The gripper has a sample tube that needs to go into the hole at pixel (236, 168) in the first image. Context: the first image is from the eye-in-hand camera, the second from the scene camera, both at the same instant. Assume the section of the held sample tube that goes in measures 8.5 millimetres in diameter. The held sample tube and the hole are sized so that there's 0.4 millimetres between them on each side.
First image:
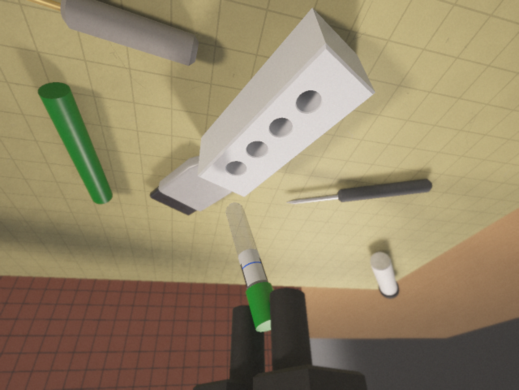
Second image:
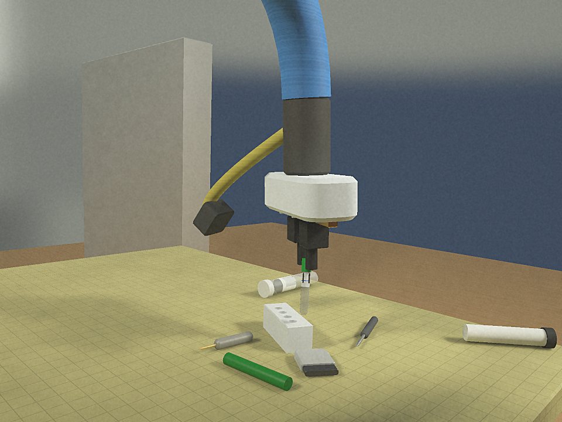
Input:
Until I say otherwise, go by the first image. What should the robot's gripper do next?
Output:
Swing the sample tube's tail end 13.3 deg to the left and 6.7 deg further from the camera, pivoting on its tip. Shift the sample tube 1.5 mm to the right and 14.3 mm nearer to the camera. Then push it straight in.
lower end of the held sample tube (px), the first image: [233, 205]
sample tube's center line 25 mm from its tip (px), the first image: [246, 248]
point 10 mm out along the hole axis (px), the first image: [236, 185]
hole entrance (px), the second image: [292, 321]
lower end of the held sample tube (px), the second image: [303, 314]
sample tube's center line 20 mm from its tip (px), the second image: [304, 294]
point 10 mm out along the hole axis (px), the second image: [292, 311]
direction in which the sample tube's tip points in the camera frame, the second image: [-0.07, 0.99, -0.14]
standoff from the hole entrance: 10.3 mm
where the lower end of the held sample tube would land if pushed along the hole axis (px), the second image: [303, 324]
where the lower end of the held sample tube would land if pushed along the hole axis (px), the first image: [233, 188]
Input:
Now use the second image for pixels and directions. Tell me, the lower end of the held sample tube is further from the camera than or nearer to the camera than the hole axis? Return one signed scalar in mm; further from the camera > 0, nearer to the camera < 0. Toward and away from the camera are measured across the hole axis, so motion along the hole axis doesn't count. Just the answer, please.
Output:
-8.8
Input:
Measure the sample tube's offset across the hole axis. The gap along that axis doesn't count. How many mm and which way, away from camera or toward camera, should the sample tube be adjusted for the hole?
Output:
8.8 mm away from the camera.
